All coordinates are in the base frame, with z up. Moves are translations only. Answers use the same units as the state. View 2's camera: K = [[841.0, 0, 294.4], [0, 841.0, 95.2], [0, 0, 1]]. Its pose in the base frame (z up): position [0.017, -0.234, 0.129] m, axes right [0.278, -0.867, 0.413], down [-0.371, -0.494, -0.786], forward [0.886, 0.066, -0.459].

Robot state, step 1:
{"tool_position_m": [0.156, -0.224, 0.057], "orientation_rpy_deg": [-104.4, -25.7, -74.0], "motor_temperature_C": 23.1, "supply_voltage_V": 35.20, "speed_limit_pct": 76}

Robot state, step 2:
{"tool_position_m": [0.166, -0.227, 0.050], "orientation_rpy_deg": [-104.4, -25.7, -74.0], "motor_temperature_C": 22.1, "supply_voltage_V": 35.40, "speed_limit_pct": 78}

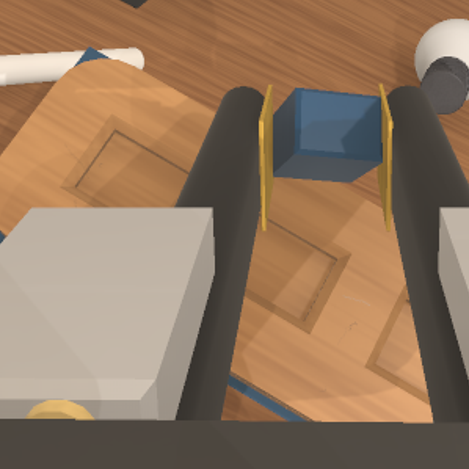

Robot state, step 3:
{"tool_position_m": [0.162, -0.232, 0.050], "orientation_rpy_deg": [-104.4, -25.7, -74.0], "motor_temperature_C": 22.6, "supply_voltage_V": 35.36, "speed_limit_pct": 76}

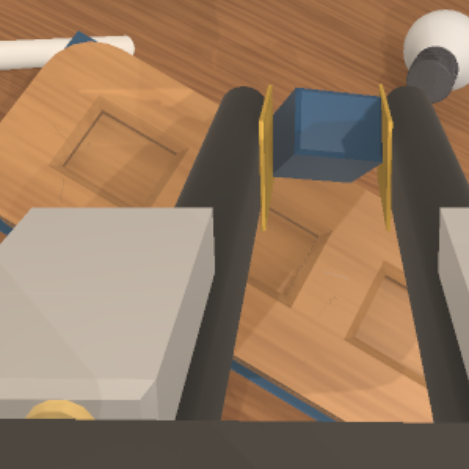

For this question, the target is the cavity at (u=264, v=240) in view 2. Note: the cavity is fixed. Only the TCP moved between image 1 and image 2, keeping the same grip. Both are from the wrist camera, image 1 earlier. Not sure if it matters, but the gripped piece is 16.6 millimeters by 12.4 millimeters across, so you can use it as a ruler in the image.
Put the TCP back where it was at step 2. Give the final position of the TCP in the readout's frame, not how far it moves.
[0.166, -0.227, 0.050]
